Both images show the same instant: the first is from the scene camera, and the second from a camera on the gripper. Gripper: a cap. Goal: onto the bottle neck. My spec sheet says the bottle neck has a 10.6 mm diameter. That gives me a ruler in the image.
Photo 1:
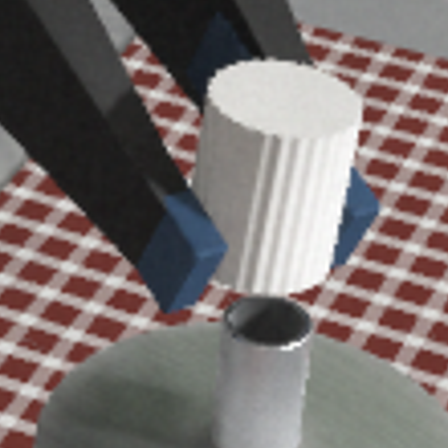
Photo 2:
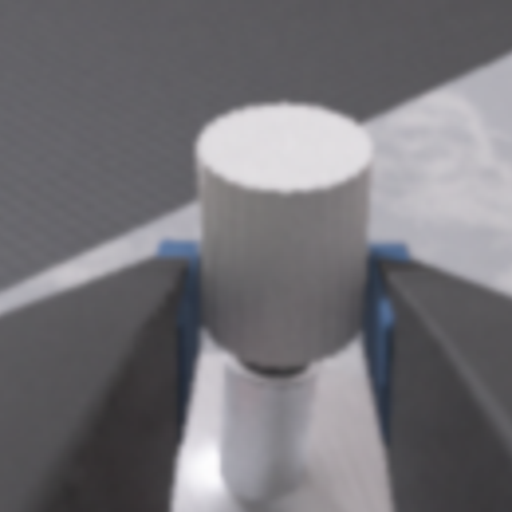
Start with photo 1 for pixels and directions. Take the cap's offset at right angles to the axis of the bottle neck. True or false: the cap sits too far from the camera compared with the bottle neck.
True
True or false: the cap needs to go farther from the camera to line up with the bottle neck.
False
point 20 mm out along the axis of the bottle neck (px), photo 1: (284, 179)
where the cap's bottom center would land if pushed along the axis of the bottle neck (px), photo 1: (249, 306)
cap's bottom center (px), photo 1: (255, 252)
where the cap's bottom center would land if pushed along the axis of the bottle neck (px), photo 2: (275, 374)
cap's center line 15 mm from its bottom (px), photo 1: (276, 142)
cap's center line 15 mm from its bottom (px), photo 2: (284, 196)
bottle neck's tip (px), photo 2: (273, 355)
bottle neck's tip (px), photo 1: (267, 320)
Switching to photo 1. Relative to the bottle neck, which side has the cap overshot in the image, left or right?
Left
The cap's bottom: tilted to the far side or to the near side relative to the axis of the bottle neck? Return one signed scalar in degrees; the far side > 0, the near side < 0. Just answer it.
-3
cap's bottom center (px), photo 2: (282, 317)
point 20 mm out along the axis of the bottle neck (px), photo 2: (291, 203)
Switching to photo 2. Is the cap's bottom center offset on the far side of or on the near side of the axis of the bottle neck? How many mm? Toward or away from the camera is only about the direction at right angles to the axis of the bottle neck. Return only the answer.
3.3 mm to the near side
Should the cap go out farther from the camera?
Yes
